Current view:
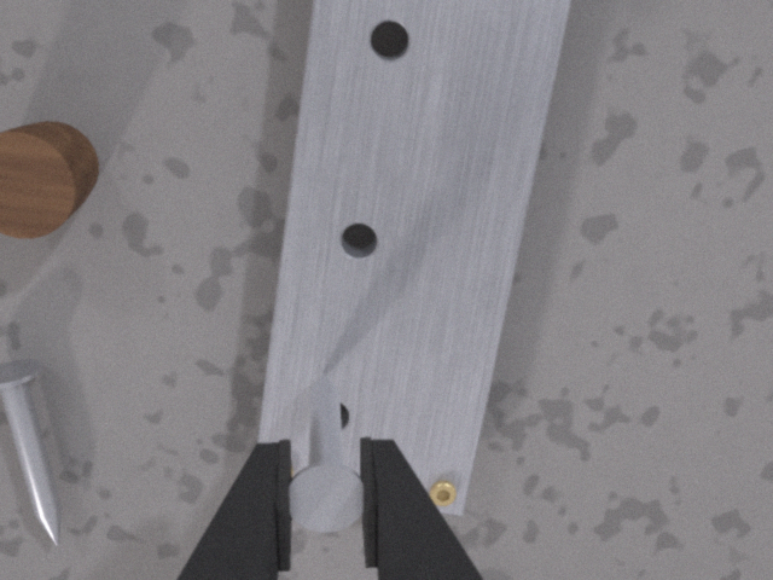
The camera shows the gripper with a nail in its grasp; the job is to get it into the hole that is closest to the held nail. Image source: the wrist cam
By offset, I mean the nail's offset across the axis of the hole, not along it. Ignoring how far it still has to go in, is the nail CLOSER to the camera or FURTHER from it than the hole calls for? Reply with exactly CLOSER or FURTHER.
CLOSER
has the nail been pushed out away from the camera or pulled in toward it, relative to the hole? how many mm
pulled in toward the camera, 9.3 mm
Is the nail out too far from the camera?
No
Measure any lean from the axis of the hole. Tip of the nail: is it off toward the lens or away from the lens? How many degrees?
Toward the lens, 4°
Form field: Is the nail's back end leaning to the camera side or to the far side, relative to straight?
The back end leans 4° to the far side.
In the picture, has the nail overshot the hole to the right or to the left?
It has overshot to the left.
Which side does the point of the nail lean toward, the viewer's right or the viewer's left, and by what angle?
The viewer's left, 3°
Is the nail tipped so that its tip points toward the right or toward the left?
Its tip points toward the left.
